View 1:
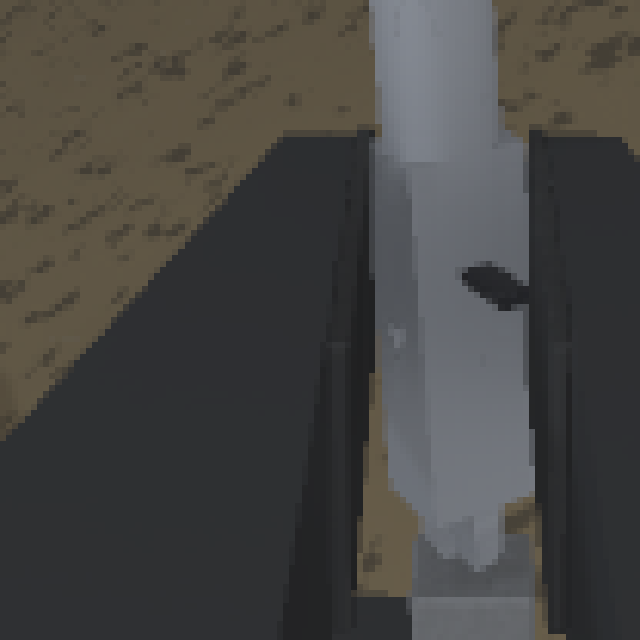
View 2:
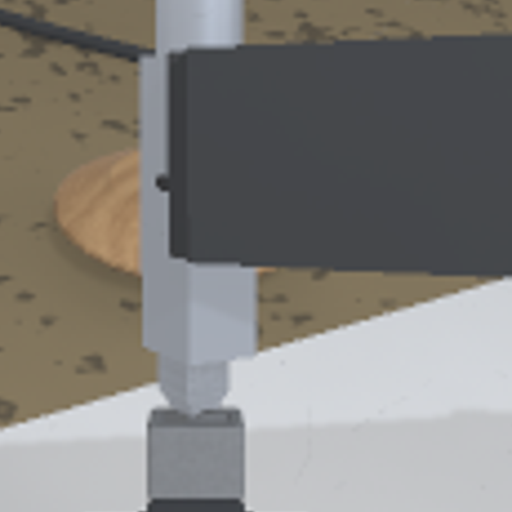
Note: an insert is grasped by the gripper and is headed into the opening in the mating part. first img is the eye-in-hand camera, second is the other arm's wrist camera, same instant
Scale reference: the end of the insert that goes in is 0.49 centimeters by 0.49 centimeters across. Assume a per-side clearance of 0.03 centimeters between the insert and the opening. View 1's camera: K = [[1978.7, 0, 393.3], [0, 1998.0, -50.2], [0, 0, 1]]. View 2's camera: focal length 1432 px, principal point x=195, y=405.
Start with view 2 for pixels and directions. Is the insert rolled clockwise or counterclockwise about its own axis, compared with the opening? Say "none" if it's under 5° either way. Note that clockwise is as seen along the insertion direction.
Counterclockwise
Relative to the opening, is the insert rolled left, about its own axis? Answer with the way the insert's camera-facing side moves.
No
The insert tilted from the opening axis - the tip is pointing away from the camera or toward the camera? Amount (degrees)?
Away, 3°
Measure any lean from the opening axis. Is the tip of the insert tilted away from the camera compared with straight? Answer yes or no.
yes
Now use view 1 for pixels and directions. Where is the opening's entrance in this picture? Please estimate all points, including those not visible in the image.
x=472, y=564
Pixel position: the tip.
x=472, y=556
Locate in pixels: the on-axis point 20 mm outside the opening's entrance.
x=467, y=284
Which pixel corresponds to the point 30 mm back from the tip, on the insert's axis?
x=441, y=128
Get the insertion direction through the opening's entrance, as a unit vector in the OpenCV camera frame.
[0.03, 0.97, 0.25]
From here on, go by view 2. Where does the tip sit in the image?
x=197, y=409
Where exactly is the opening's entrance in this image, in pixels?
x=195, y=416
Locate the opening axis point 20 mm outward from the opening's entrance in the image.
x=195, y=179
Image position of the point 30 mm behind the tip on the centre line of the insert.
x=198, y=46
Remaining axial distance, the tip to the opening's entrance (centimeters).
0.07 cm
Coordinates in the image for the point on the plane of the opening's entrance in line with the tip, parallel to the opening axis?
x=197, y=416
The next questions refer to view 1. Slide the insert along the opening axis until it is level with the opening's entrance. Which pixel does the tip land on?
x=472, y=565
